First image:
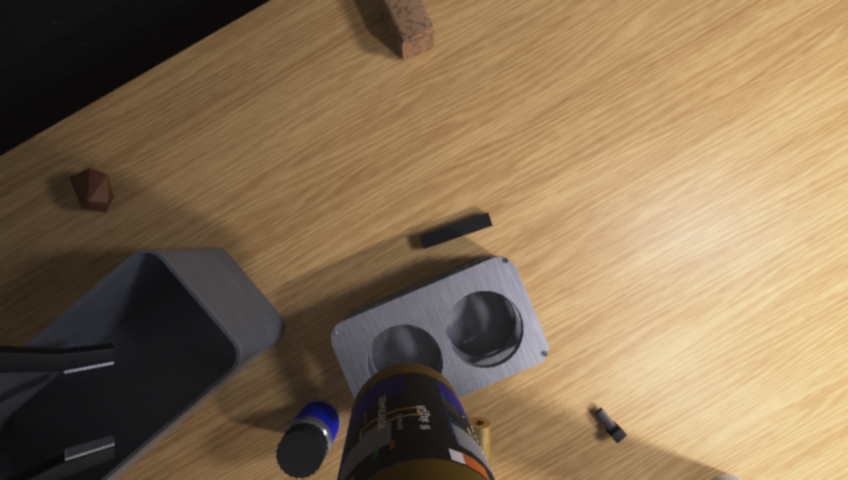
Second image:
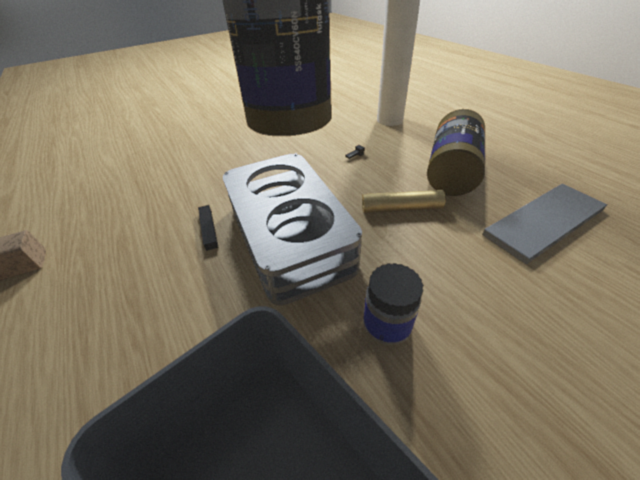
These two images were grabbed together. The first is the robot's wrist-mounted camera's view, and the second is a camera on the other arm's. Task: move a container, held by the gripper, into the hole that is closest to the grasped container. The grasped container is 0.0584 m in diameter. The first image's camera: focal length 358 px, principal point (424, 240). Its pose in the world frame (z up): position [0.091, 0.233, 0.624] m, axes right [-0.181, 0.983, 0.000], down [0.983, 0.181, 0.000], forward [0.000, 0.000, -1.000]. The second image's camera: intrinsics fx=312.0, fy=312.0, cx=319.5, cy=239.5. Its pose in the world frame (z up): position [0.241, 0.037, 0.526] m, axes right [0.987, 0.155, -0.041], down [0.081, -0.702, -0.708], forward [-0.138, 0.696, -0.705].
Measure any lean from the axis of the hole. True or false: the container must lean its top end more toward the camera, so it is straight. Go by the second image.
True
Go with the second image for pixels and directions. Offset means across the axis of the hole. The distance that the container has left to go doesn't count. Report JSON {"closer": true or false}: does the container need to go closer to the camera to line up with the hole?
{"closer": true}
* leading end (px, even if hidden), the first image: (406, 416)
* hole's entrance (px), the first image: (404, 363)
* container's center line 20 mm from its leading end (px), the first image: (408, 436)
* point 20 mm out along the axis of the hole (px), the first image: (402, 372)
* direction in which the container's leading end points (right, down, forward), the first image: [-0.10, 0.01, 0.99]
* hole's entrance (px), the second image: (300, 218)
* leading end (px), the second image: (289, 121)
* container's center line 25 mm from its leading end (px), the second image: (285, 82)
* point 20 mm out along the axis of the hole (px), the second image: (298, 200)
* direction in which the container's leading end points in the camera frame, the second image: [0.05, 0.78, 0.63]
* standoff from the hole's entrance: 83 mm
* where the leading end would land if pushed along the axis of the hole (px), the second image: (300, 214)
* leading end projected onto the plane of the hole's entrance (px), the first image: (411, 362)
